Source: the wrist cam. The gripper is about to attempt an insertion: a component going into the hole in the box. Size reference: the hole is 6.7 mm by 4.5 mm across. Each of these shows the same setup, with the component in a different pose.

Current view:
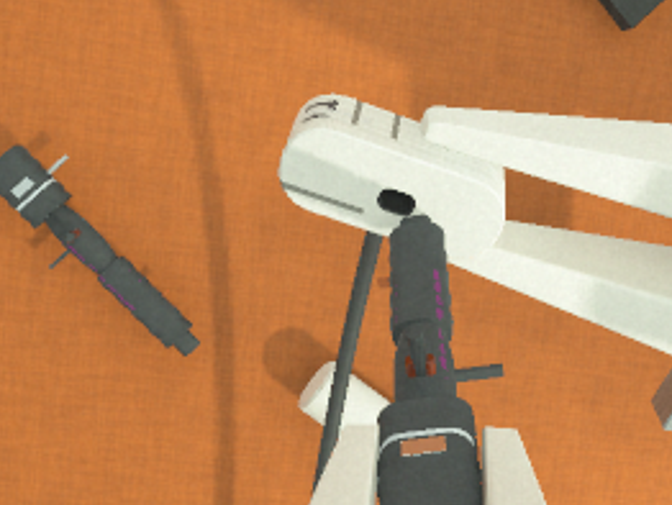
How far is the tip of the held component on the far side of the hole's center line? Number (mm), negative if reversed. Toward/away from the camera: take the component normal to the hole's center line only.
3.9
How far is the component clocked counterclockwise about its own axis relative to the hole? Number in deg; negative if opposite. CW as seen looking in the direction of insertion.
28
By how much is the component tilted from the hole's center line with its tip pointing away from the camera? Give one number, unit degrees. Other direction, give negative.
-1
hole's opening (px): (396, 202)
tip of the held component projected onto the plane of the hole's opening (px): (416, 222)

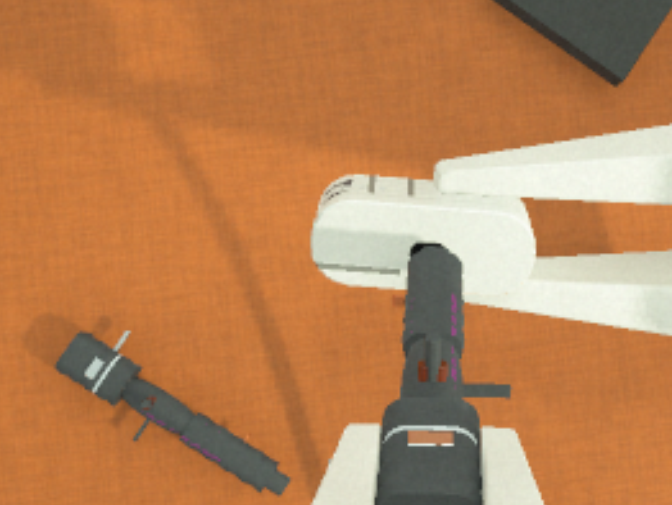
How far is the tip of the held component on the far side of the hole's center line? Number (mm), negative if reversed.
0.2
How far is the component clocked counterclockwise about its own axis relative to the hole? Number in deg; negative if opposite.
4
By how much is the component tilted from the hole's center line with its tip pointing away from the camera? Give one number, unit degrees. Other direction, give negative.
-4
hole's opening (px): (428, 254)
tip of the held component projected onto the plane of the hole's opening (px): (435, 254)

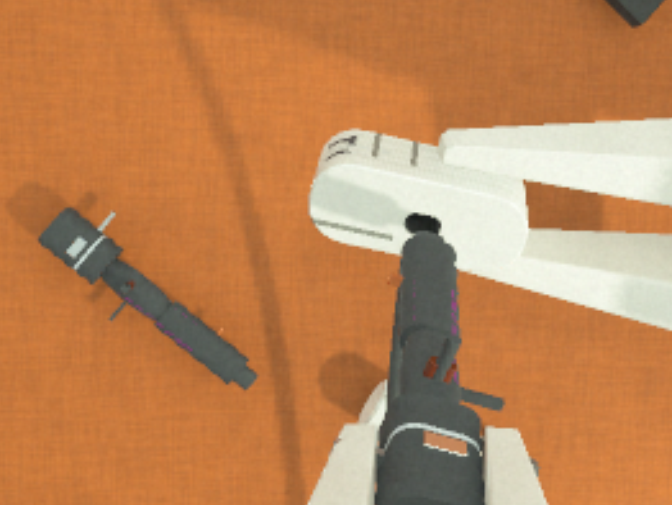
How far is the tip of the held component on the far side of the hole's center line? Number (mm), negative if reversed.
-0.1
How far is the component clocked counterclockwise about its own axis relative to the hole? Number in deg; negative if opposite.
-7
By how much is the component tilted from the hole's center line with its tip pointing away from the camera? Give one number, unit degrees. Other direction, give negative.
2
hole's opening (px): (422, 225)
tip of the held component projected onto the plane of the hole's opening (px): (429, 225)
